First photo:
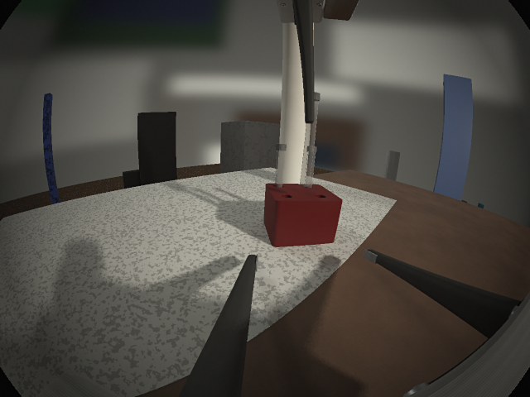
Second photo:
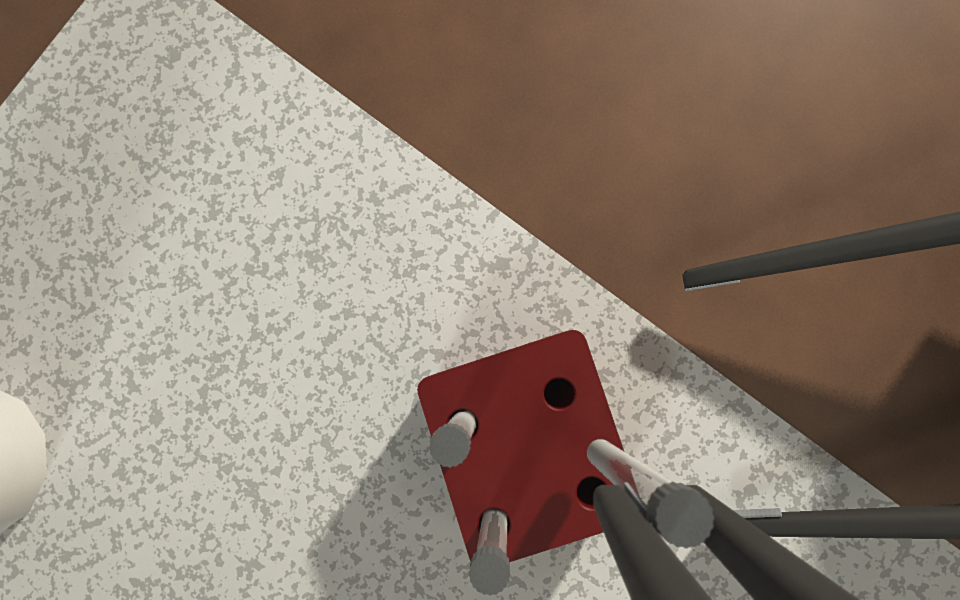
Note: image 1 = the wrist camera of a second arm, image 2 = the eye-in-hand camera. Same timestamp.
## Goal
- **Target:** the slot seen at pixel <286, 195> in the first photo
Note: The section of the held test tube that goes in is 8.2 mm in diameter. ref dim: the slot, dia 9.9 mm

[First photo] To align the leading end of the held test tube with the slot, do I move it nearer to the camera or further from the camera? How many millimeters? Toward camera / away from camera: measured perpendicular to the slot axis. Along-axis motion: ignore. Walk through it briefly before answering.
The first photo: tip at [304, 185], slot at [286, 195]
The second photo: tip at [600, 452], slot at [592, 493]
Let g be the gap along the axis, d the offset away from the first photo's camera, and s the offset to the right in the first photo
s ≈ 14.5 mm
In the first photo it looks 10.2 mm out along the axis: 0.95 g + 0.3 d - 0.01 s = 10.2
In the second photo it looks 7.8 mm across the axis (right is positive): -0.87 d + 0.49 s = 7.8
Solving: g = 11.1 mm, d = -0.8 mm
Answer: further, 0.8 mm
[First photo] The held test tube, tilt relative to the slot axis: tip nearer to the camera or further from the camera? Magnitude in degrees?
further, 3°
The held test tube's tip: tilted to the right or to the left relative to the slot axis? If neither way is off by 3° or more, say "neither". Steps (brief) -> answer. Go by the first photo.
Tip at [304, 185]
50 mm back along its center line: [311, 126]
If it were straight, that would be at [309, 126]
The difference has a component of 1.4 px to the right
At about 1.24 px/mm, that's 1.4 / 1.24 = 1.1 mm
Its back end leans asin(1.1 / 50) = 1° that way, so its tip points to the left
Answer: neither
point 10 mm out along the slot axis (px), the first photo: [287, 184]
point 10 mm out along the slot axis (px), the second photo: [596, 501]
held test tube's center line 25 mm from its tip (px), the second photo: [618, 467]
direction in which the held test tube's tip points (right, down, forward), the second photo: [0.00, 0.10, 1.00]
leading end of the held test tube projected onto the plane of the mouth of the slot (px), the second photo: [595, 446]
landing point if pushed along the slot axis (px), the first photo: [302, 197]
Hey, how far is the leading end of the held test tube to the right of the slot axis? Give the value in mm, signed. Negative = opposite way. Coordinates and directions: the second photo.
1.0
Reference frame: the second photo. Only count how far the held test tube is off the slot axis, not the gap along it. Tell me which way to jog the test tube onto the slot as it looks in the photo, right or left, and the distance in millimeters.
Left, 1.0 millimeters
